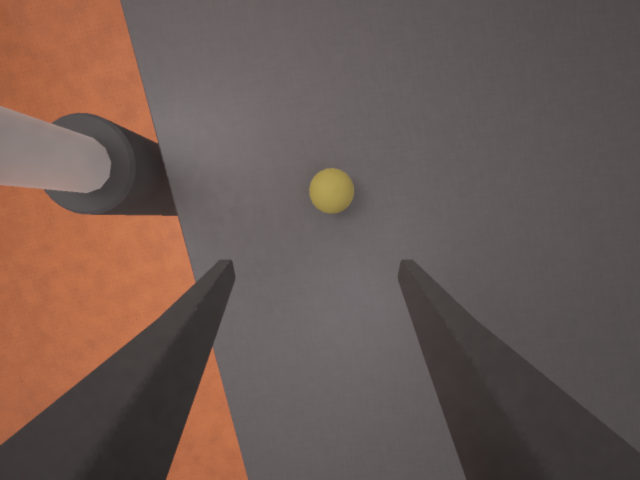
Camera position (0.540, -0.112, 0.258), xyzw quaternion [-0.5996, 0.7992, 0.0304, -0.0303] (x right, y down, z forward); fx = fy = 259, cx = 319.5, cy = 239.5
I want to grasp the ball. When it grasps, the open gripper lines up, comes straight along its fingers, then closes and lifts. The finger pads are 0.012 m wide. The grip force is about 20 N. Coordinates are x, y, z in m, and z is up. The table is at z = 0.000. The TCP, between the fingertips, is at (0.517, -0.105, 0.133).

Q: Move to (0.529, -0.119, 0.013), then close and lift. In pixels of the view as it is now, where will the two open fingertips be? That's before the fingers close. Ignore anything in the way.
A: (284, 227) and (369, 227)

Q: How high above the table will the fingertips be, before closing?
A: 0.013 m

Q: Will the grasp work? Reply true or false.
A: false

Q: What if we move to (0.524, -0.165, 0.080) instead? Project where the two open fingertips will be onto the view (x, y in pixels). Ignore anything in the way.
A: (340, 219) and (456, 219)

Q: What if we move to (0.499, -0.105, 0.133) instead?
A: (245, 303) and (408, 302)

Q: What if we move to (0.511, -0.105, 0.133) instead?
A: (237, 279) and (401, 279)

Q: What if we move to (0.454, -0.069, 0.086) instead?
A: (234, 356) and (350, 356)

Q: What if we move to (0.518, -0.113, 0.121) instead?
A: (256, 258) and (406, 258)

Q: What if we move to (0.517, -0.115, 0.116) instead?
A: (261, 257) and (406, 257)

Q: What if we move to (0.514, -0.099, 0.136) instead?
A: (221, 279) and (390, 279)

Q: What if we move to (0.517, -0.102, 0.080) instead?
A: (255, 254) and (371, 254)
